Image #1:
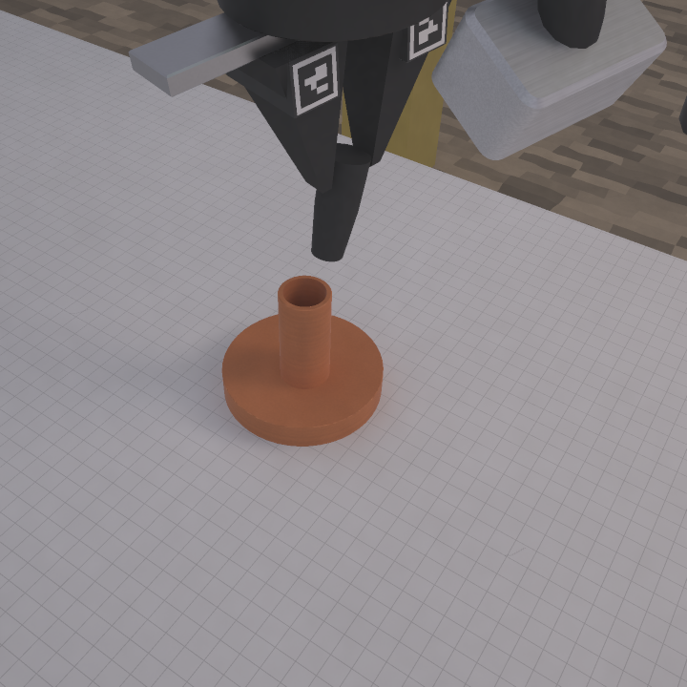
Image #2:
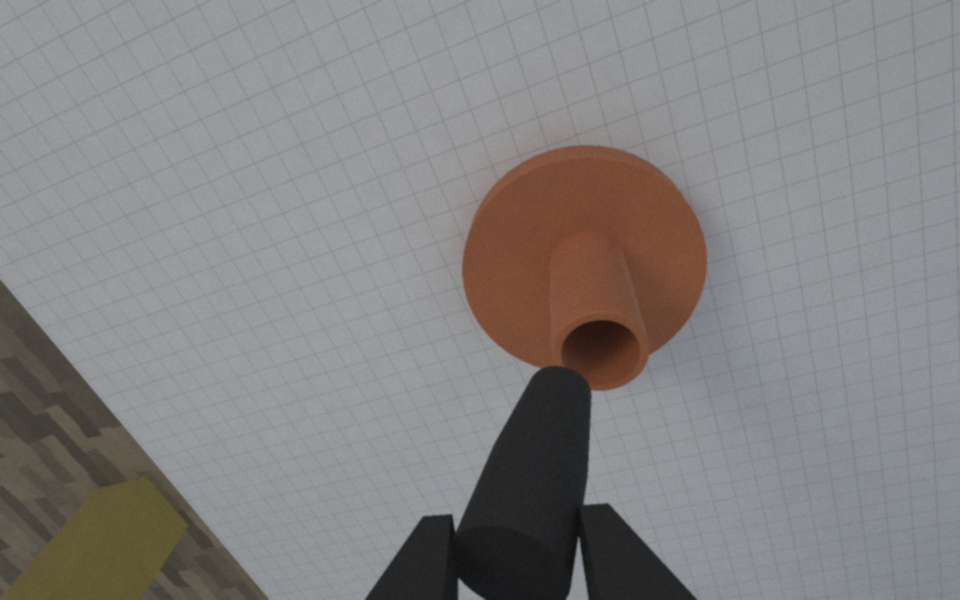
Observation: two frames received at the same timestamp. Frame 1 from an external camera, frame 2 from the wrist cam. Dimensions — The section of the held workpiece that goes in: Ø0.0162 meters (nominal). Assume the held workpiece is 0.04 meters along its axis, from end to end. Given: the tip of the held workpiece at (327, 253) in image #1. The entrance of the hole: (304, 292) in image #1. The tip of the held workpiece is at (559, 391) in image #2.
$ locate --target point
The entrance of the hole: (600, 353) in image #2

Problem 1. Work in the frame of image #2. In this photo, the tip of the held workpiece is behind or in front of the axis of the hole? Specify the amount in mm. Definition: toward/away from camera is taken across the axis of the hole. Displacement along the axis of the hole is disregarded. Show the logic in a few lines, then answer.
Image #2: tip at (559, 391), hole at (600, 353)
Image #1: tip at (327, 253), hole at (304, 292)
Let g be the gap along the axis, d the offset away from image #2's camera, and s the offset to the right in image #2
s ≈ -8.8 mm
In image #2 it looks 6.3 mm out along the axis: 0.56 g + 0.82 d + 0.05 s = 6.3
In image #1 it looks 8.4 mm across the axis (right is positive): -0.67 d - 0.74 s = 8.4
Solving: g = 16.2 mm, d = -2.8 mm
Answer: 2.8 mm in front
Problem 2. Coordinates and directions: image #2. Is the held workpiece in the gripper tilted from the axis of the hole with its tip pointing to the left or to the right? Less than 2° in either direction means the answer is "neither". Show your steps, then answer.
Tip at (559, 391)
30 mm back along its center line: (524, 514)
If it were straight, that would be at (564, 517)
The difference has a component of 40.2 px to the left
At about 6.72 px/mm, that's 40.2 / 6.72 = 6.0 mm
Its tail end leans asin(6.0 / 30) = 12° that way, so its tip points to the right
Answer: Right
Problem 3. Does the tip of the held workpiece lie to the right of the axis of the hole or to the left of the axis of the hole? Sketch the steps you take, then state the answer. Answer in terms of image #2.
Tip at (559, 391), hole at (600, 353)
Gap along the axis ≈ 16.0 mm
Pushed straight in, it lands at (558, 346)
Its miss has a component of 41.3 px to the left
Scale that way ≈ 4.68 px/mm
Offset = 41.3 / 4.68 = 8.8 mm
Answer: Left
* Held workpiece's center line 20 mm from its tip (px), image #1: (336, 205)
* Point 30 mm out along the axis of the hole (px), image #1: (304, 228)
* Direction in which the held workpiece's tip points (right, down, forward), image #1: [-0.18, 0.79, 0.59]
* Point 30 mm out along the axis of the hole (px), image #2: (615, 451)
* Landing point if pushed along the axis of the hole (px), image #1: (326, 285)
